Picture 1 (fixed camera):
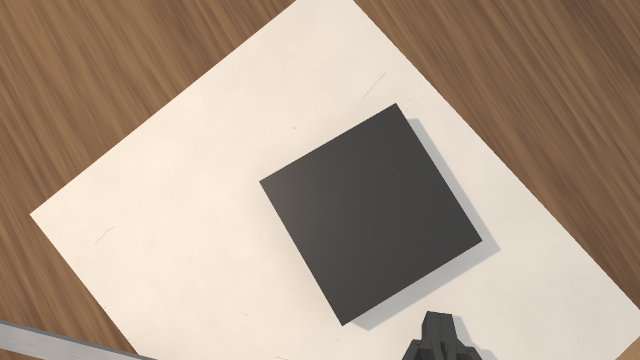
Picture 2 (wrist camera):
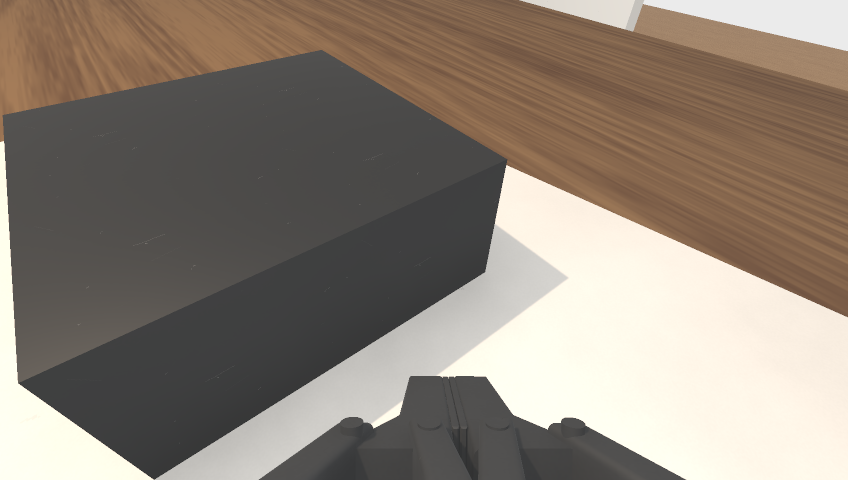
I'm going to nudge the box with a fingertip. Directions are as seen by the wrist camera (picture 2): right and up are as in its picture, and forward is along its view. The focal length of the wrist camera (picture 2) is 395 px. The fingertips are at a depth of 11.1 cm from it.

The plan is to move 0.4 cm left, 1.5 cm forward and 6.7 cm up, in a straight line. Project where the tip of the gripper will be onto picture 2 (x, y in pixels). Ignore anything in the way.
(432, 186)

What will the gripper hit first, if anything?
The box
